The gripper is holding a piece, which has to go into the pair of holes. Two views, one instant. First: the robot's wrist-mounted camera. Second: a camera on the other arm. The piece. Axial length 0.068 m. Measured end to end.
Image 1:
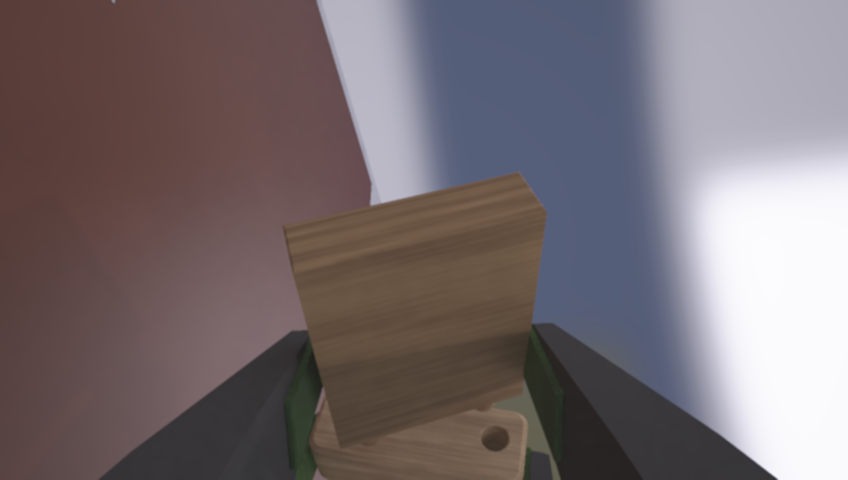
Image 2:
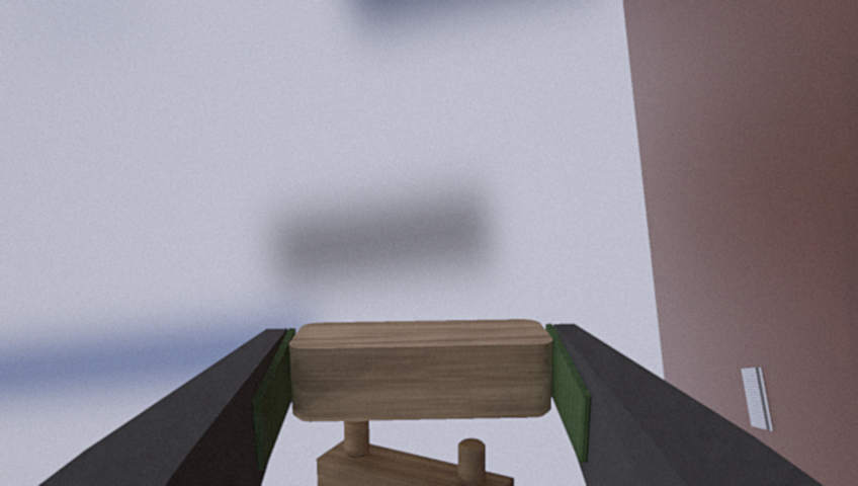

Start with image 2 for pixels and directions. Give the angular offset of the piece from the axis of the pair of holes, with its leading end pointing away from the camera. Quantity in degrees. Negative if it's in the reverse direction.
0
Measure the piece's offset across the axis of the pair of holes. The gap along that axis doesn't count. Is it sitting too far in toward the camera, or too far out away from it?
Too far in toward the camera
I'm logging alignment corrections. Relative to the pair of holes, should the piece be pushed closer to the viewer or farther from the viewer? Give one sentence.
It should be pushed farther from the viewer.
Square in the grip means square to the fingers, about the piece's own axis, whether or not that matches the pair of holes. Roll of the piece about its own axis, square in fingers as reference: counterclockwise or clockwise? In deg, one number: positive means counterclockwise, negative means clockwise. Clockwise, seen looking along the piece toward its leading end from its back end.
16
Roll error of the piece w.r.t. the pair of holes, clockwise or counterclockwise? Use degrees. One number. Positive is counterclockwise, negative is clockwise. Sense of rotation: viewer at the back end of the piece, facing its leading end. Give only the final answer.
29
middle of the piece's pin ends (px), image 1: (427, 419)
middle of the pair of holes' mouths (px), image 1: (437, 428)
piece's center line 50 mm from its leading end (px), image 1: (418, 285)
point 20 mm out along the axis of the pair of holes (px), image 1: (435, 385)
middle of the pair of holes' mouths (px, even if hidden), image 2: (401, 401)
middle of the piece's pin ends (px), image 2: (411, 429)
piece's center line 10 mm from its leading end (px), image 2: (411, 472)
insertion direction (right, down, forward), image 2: [-0.01, -0.99, -0.13]
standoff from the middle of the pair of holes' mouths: 6.1 mm
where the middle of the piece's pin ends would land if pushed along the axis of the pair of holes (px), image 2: (410, 403)
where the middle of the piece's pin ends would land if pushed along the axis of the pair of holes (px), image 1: (428, 431)
